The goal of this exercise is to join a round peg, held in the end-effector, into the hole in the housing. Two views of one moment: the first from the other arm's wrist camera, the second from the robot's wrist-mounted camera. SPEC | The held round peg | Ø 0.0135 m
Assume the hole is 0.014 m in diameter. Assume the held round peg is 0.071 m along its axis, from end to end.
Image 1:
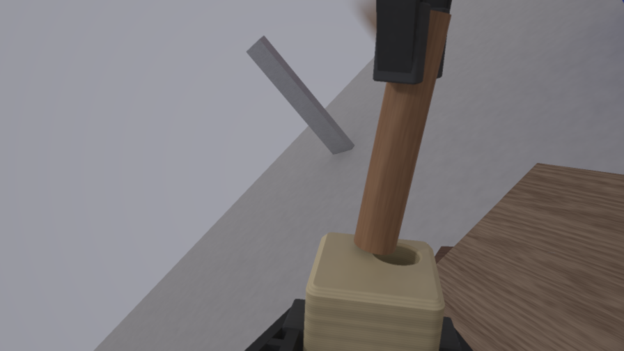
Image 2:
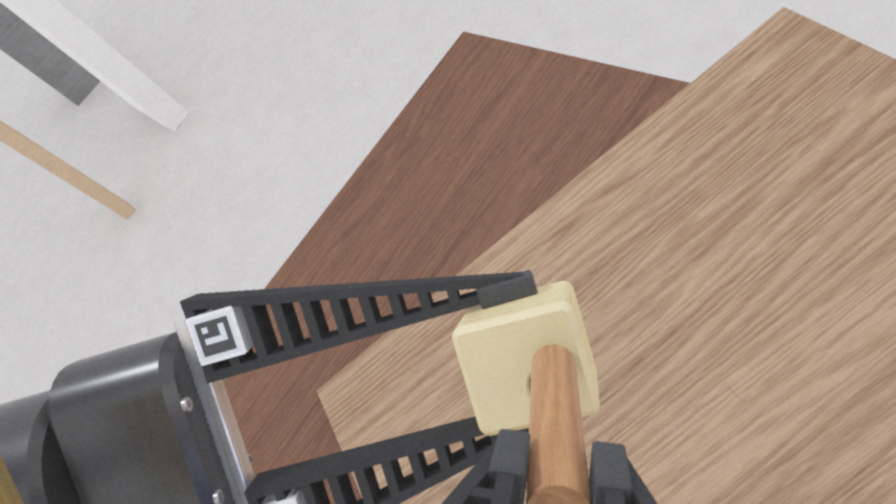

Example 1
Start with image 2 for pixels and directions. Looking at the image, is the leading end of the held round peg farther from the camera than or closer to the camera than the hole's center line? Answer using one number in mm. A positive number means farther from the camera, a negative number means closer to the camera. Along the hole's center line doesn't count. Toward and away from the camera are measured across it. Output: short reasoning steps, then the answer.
Image 2: tip at (553, 364), hole at (551, 387)
Image 1: tip at (374, 244), hole at (397, 253)
Let g be the gap along the axis, d the offset away from image 2's camera, and s the offset to the right in image 2
s ≈ 0.0 mm
In image 2 it looks -6.8 mm out along the axis: 0.35 g + 0.94 d = -6.8
In image 1 it looks 1.8 mm out along the axis: 0.9 g - 0.12 d + 0.42 s = 1.8
Solving: g = 1.0 mm, d = -7.6 mm
=> -7.6
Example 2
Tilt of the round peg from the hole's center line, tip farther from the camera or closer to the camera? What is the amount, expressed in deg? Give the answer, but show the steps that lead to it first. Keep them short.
Tip at (553, 364)
50 mm back along its center line: (556, 456)
If it were straight, that would be at (547, 433)
The difference has a component of 21.9 px farther from the camera
At about 4.04 px/mm, that's 21.9 / 4.04 = 5.4 mm
Its tail end leans asin(5.4 / 50) = 6° that way, so its tip points closer to the camera
=> closer, 6°
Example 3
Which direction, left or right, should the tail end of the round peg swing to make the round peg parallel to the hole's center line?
left
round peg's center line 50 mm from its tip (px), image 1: (409, 87)
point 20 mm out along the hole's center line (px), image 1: (403, 192)
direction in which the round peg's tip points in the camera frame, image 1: [-0.16, 0.94, 0.29]
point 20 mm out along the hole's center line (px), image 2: (549, 412)
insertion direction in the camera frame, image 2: [0.19, -0.14, 0.97]
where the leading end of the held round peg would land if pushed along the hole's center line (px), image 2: (553, 363)
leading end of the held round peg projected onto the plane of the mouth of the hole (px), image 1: (374, 247)
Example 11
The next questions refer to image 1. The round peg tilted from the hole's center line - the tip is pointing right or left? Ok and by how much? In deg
left, 7°
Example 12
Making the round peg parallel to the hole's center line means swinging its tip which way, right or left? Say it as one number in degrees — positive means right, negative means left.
+7
